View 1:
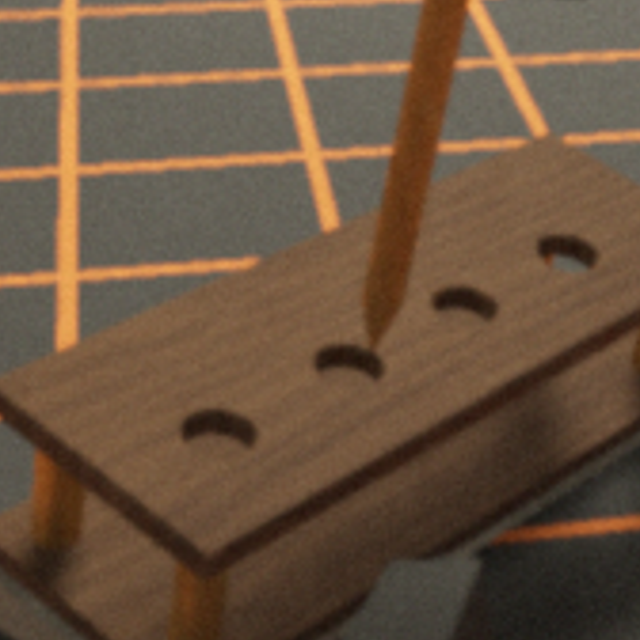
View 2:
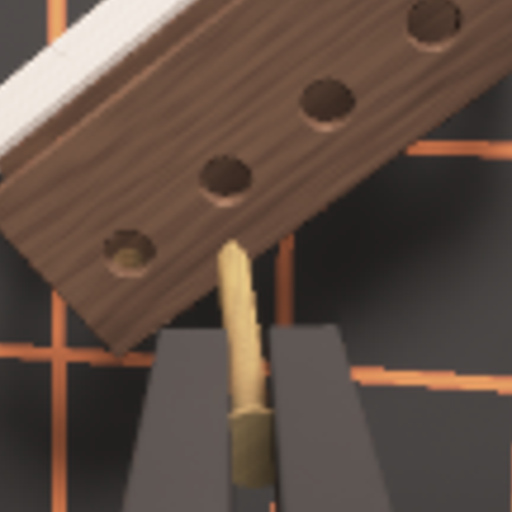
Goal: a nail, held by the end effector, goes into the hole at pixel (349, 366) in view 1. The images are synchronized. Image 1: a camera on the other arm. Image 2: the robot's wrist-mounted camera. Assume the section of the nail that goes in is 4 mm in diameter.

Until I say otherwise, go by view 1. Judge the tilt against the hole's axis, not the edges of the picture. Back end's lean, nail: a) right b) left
a
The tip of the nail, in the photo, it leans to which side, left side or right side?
left
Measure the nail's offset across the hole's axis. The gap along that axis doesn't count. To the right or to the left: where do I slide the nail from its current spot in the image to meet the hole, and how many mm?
To the left, 1.9 mm
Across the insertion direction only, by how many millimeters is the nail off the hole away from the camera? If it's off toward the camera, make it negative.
-6.1 mm
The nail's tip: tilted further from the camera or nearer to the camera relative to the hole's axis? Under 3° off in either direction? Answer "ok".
ok
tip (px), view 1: (371, 349)
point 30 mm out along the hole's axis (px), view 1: (391, 114)
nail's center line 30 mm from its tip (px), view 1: (428, 85)
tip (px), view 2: (230, 242)
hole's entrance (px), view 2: (225, 181)
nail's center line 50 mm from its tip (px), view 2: (252, 429)
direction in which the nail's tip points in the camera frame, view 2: [0.07, -0.33, 0.94]
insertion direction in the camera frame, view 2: [0.10, -0.32, 0.94]
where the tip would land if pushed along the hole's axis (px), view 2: (229, 223)
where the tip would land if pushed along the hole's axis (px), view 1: (361, 406)
